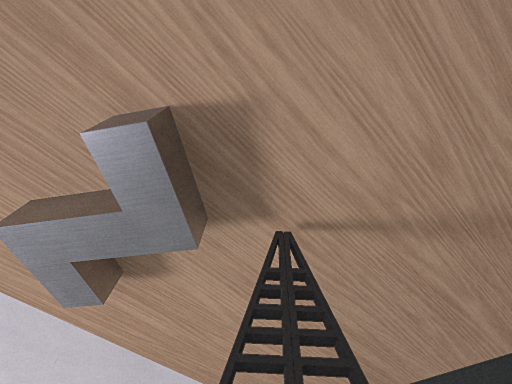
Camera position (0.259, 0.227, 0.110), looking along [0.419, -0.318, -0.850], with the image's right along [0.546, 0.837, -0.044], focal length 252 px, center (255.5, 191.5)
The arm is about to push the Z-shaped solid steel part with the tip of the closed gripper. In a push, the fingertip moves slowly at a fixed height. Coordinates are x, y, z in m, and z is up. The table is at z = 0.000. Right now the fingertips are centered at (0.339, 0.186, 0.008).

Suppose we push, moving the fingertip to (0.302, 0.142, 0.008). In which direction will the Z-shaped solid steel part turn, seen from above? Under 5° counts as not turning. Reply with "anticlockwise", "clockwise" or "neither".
neither

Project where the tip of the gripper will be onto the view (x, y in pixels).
(175, 222)

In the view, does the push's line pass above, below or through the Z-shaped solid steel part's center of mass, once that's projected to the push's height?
Through it

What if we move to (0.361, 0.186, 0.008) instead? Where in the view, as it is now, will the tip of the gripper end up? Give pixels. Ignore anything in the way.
(302, 260)

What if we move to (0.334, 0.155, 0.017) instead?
(228, 262)
